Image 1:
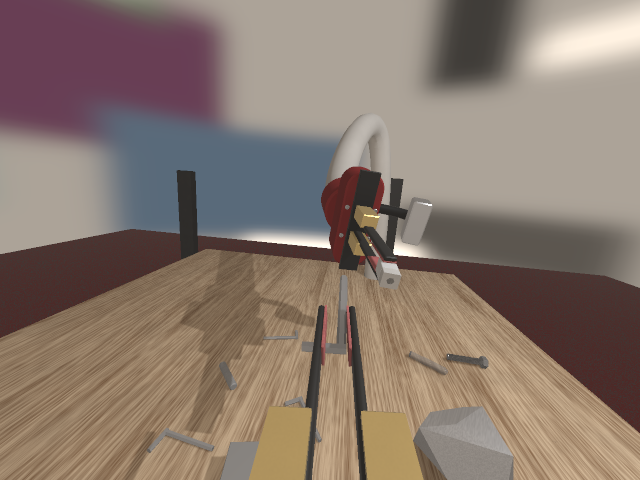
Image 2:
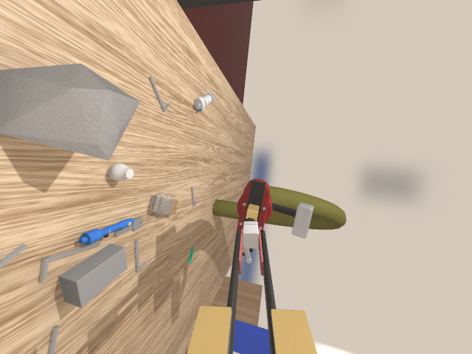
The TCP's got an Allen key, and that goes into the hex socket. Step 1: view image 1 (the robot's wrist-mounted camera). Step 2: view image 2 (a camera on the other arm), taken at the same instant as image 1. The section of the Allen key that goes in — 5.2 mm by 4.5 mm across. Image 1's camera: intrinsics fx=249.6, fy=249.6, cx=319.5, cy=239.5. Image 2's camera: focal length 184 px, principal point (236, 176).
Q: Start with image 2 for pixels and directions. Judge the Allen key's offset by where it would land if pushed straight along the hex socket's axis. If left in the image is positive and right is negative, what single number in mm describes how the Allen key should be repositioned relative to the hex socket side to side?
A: -1.3 mm
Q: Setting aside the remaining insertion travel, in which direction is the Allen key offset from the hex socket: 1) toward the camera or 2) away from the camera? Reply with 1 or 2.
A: 2
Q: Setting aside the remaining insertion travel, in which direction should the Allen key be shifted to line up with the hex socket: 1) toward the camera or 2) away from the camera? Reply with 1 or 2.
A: 1
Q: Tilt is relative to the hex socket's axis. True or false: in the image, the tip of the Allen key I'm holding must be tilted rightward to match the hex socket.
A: False
